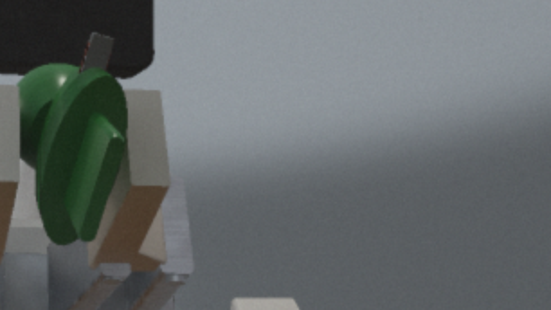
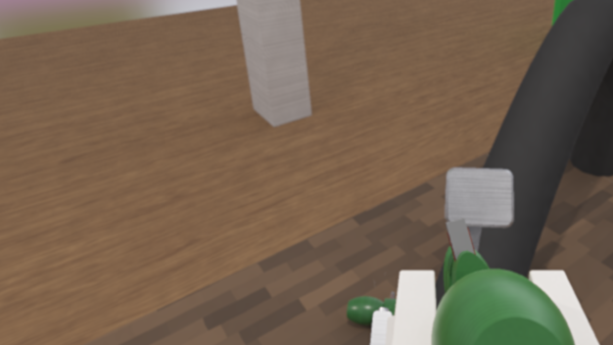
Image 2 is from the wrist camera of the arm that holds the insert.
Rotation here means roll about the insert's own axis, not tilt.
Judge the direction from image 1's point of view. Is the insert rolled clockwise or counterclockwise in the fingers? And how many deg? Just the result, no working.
Clockwise, 15.2 degrees
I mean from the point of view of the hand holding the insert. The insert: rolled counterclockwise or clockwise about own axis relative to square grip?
Counterclockwise
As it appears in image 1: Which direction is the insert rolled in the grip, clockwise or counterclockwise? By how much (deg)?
Clockwise, 15.2 degrees
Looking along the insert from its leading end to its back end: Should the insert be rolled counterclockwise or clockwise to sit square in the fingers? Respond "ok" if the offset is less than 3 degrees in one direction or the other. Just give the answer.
Counterclockwise
